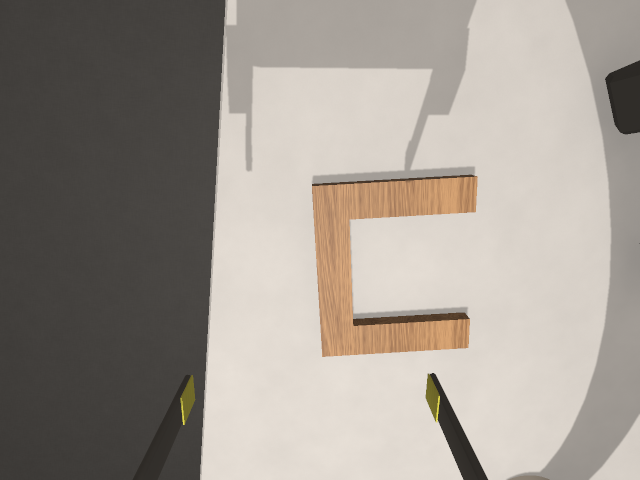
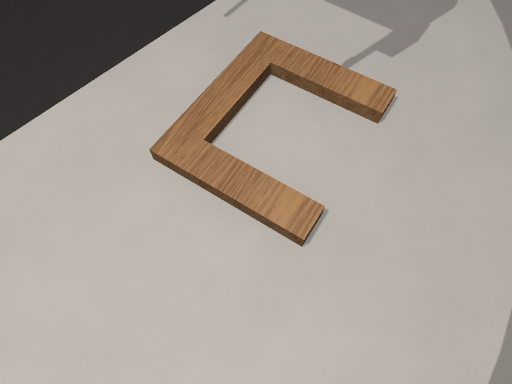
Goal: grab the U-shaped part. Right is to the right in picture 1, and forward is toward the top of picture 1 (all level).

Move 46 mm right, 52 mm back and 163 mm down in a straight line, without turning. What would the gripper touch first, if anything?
The U-shaped part
